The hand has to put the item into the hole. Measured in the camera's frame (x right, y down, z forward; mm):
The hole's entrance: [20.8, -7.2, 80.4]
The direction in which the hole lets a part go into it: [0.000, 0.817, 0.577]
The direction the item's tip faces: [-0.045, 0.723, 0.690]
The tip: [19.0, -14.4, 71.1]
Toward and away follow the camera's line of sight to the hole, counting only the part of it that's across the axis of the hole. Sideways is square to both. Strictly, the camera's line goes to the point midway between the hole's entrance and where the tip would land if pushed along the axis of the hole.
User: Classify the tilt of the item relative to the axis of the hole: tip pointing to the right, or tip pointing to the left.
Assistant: Left
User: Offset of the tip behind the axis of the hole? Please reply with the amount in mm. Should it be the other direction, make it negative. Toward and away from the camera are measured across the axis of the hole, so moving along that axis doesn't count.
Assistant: -3.8
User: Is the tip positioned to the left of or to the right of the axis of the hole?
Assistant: Left
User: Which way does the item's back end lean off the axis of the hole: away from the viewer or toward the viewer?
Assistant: Toward
